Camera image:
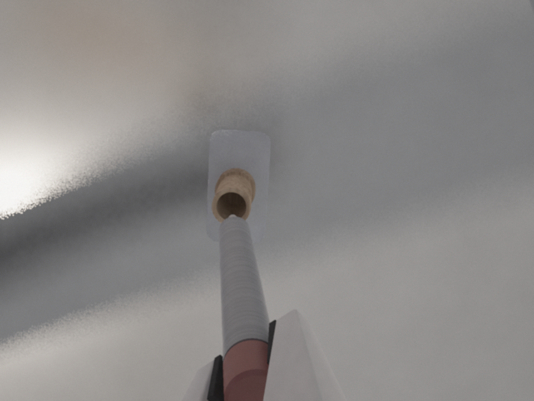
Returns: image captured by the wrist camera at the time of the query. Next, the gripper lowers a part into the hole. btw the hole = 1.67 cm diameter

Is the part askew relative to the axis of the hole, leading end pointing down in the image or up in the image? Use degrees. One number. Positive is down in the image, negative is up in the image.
-2.9
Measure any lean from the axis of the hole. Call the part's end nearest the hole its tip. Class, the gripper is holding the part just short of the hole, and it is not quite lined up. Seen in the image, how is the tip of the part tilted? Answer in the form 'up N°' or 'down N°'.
up 2.9°
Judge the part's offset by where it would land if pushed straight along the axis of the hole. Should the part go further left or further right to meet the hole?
left
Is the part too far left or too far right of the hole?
right
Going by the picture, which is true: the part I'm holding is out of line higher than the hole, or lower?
lower
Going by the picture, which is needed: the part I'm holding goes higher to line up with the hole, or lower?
higher
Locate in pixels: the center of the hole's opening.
[231, 207]
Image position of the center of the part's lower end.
[232, 214]
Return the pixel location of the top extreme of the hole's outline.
[231, 192]
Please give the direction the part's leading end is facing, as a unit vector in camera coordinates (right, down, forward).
[-0.11, -0.28, 0.95]
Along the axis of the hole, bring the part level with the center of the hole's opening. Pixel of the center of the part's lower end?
[233, 208]
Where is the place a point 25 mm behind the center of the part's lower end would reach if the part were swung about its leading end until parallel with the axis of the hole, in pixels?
[229, 228]
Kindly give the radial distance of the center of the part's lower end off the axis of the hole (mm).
1.6
